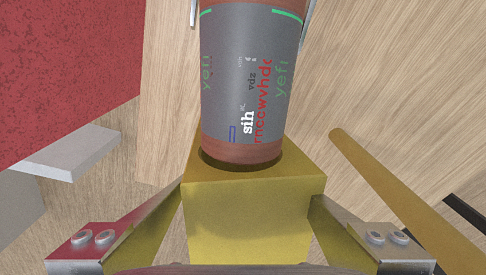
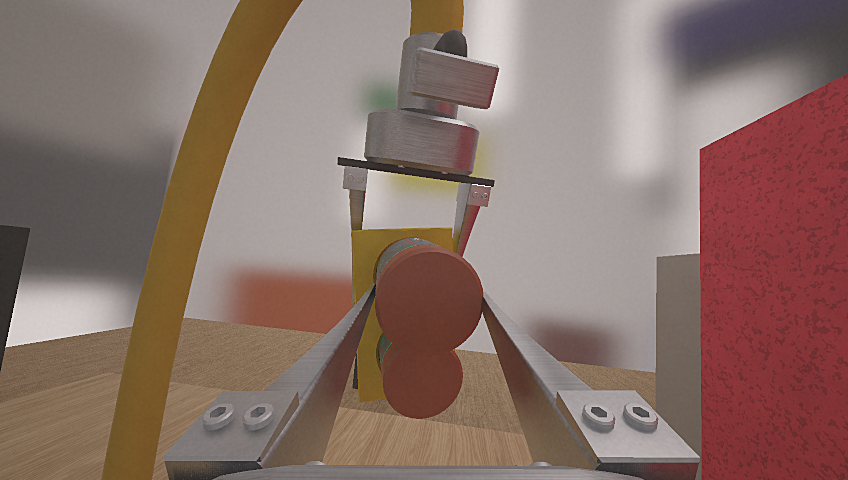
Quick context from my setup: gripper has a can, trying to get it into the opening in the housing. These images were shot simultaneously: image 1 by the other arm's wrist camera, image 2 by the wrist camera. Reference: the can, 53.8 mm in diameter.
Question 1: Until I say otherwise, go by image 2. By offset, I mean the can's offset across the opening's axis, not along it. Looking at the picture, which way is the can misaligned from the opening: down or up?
Up
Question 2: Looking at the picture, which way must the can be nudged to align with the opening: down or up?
Down
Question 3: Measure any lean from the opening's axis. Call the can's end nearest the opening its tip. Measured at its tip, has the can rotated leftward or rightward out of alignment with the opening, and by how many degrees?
Rightward, 3°
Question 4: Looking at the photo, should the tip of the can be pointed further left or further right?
It should be pointed further left.
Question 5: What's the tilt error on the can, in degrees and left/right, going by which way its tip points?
3° right
